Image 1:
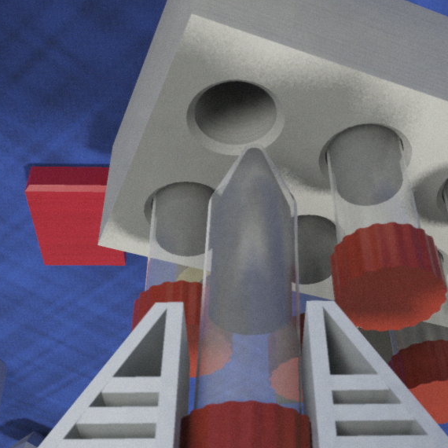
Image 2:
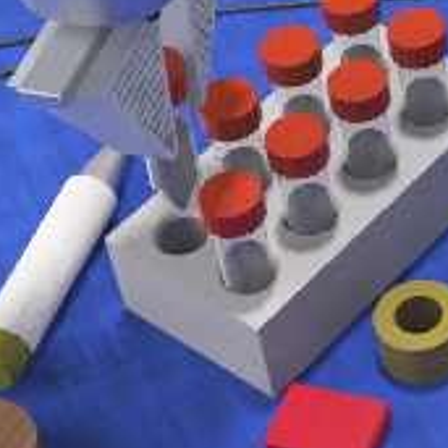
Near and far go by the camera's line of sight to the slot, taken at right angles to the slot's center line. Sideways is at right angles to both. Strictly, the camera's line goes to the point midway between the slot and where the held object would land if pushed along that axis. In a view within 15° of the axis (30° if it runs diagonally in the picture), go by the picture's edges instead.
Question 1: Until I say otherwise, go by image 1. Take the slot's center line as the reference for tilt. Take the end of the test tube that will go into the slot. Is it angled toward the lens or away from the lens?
Toward the lens

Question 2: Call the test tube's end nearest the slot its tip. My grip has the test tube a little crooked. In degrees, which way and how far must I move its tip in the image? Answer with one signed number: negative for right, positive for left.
2°

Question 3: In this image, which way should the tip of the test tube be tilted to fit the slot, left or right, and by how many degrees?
Left, 2 degrees

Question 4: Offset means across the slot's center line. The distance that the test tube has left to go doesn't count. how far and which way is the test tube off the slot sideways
3 mm right
